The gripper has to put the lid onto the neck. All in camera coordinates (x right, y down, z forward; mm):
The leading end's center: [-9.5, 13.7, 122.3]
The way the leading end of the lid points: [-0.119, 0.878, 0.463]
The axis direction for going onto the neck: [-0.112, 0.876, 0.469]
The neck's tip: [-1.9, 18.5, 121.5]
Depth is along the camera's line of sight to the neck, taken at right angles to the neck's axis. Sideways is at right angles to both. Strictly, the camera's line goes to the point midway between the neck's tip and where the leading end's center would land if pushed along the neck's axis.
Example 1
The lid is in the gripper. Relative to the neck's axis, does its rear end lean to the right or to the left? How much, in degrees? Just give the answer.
0.4° right
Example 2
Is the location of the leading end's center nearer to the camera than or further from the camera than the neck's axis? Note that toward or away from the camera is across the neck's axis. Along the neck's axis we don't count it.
further
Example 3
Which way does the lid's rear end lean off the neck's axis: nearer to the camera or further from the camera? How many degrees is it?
0.3° further
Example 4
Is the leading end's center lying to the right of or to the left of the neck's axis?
left
